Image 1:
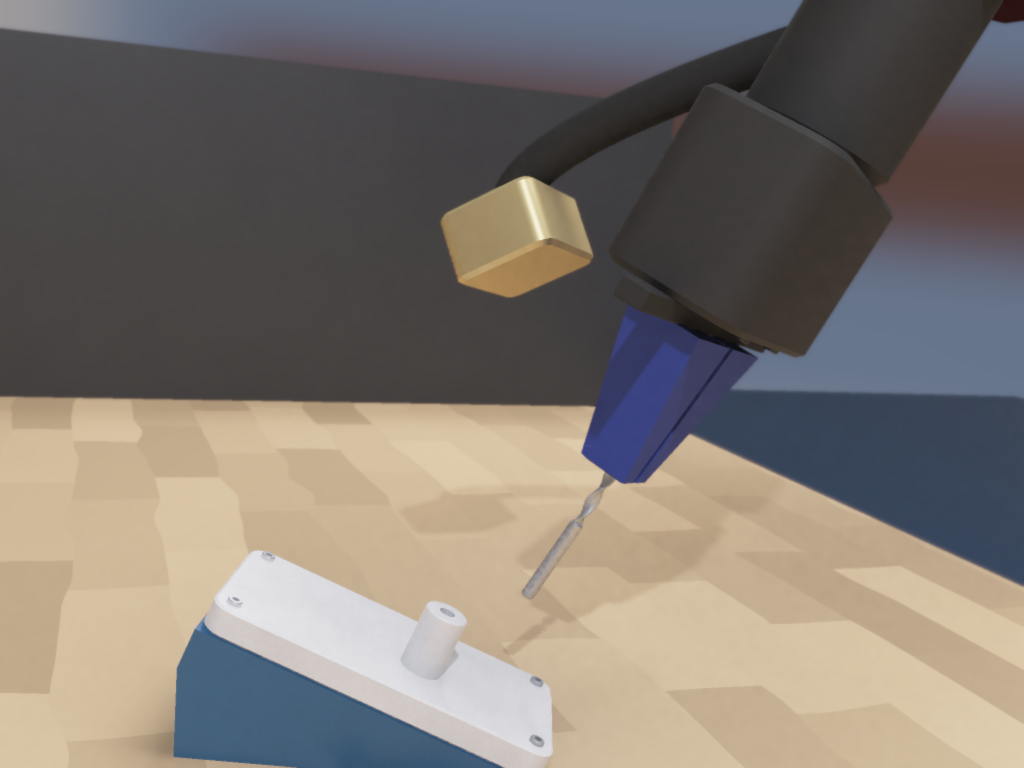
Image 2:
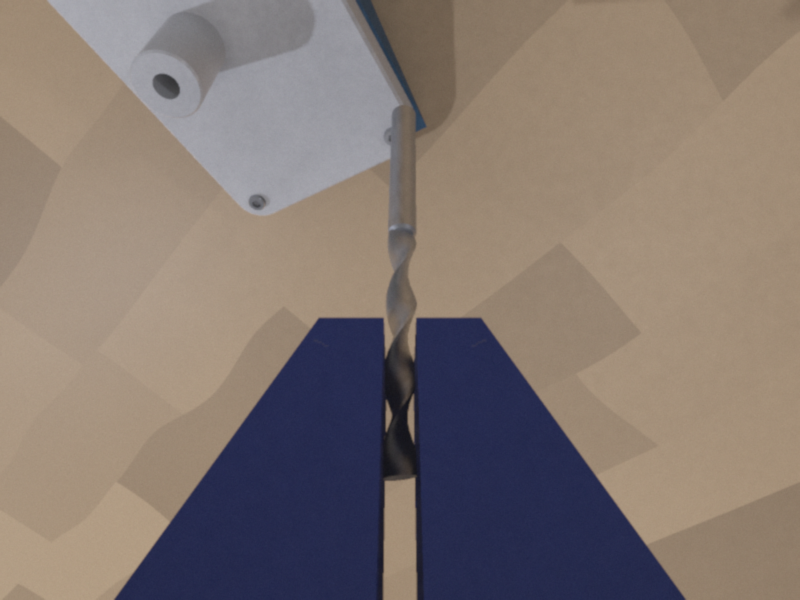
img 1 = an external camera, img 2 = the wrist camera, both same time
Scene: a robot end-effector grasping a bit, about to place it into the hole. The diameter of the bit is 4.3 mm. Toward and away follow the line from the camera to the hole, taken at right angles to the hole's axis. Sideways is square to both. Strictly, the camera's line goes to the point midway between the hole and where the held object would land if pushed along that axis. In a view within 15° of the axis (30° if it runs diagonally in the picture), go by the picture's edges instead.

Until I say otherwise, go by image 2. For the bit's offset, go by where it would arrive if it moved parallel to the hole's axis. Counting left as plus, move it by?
40.2 mm
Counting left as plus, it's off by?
-40.2 mm
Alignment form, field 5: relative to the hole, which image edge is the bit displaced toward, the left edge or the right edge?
Right edge
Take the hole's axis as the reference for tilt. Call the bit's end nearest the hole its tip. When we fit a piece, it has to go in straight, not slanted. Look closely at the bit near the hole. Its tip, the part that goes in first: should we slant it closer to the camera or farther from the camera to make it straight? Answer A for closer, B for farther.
B
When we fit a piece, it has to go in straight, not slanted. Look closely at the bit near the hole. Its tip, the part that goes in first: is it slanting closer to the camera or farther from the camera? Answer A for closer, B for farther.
A
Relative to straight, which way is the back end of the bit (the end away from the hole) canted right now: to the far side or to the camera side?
Far side
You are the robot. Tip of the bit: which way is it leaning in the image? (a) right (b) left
b
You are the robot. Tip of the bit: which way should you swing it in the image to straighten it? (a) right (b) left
a
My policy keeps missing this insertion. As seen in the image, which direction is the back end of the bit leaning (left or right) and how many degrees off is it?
Right, 3 degrees
